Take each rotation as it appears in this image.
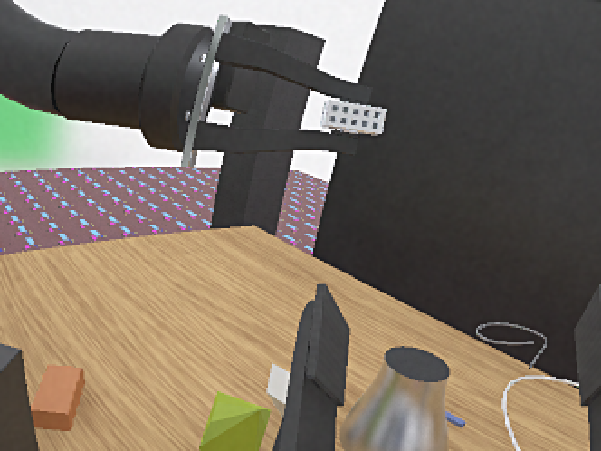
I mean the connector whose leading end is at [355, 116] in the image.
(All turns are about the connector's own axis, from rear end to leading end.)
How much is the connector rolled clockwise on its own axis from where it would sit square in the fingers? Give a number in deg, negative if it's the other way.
-4.5
